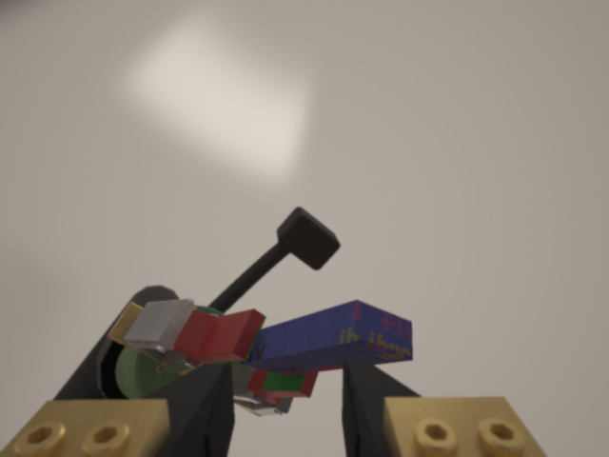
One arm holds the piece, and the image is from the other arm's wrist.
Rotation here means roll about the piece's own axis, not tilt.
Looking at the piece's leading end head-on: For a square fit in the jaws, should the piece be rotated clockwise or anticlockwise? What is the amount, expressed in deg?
14° clockwise
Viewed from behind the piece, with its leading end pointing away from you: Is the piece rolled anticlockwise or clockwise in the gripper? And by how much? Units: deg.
14° clockwise
